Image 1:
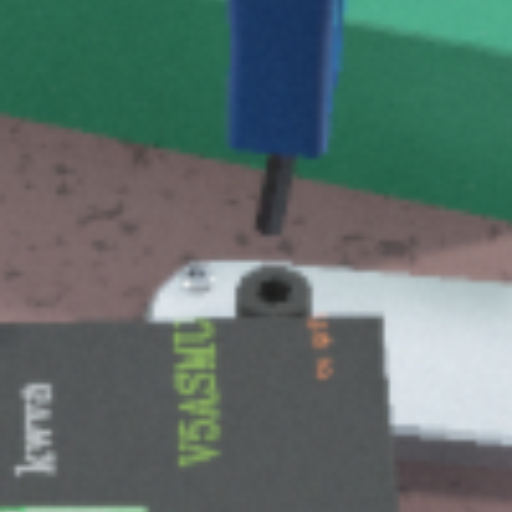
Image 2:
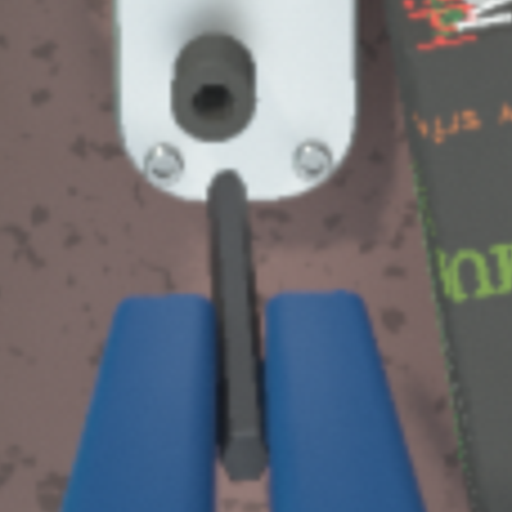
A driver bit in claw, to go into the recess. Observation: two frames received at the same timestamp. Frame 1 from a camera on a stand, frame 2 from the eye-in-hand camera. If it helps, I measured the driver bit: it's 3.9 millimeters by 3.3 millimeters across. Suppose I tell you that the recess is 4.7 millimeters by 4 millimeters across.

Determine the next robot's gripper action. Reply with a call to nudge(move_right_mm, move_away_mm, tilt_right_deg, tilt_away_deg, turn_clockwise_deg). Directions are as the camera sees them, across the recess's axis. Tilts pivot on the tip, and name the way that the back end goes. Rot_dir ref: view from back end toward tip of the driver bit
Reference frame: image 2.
nudge(-1.4, -0.6, -2, 7, 0)
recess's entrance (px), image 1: [273, 289]
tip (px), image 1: [268, 227]
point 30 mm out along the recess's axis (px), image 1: [277, 109]
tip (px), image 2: [226, 186]
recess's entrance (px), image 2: [213, 104]
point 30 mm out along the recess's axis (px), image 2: [208, 335]
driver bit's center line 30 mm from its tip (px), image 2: [243, 430]
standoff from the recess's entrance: 11.8 mm
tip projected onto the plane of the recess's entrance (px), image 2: [226, 109]
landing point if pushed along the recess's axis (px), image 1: [267, 297]
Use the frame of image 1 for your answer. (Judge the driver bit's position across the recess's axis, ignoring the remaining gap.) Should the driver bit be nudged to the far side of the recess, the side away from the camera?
Yes
